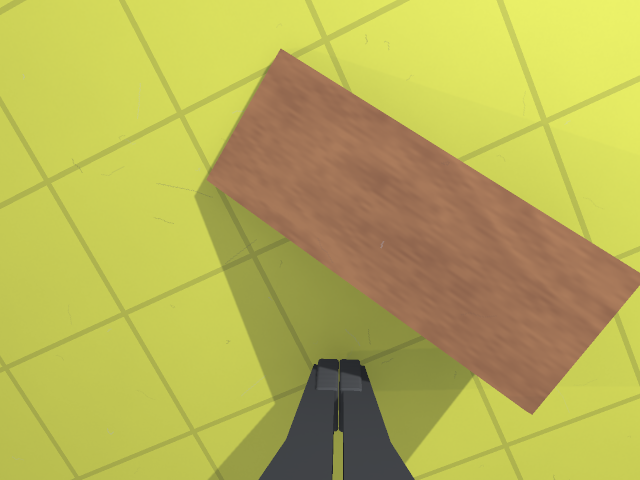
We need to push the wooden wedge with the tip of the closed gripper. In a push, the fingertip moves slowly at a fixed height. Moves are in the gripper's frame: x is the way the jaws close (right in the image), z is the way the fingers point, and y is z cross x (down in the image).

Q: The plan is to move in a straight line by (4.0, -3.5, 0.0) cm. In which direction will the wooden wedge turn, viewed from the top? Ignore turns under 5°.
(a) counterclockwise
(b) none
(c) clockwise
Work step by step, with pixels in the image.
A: The push goes from (338, 378) to (478, 273).
In the image, it goes mostly right.
The center of mass is at (440, 245). Projected to the push's height, it's at (435, 239).
The push's line passes below the center of mass.
Pushing right, below the center of mass, turns it counterclockwise.
Answer: a

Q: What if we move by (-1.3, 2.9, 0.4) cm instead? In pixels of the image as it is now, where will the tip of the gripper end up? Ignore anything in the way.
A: (299, 451)
